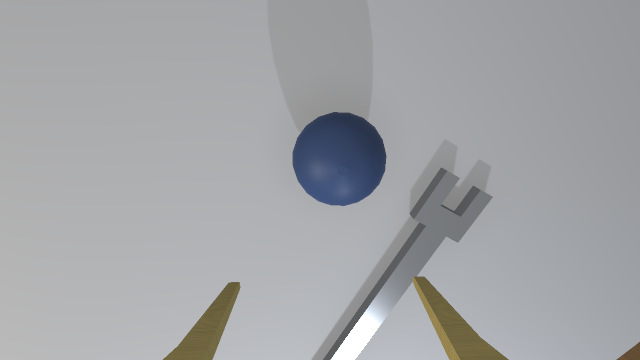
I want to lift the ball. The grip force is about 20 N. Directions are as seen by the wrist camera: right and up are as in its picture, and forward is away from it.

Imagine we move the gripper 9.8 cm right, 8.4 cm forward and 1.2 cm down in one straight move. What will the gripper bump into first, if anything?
Nothing

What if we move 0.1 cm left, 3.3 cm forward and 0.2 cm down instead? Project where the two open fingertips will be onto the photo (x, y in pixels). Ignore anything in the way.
(253, 268) and (394, 263)

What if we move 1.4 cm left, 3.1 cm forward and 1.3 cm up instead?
(231, 245) and (374, 240)

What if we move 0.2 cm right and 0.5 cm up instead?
(243, 274) and (416, 269)

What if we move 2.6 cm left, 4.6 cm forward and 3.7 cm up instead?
(221, 204) and (352, 200)

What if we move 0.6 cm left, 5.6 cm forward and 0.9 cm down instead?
(253, 267) and (378, 263)

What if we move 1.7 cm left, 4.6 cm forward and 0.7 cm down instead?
(233, 269) and (364, 265)

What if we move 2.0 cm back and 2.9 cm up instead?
(227, 235) and (428, 228)

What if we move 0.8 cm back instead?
(235, 290) and (418, 285)
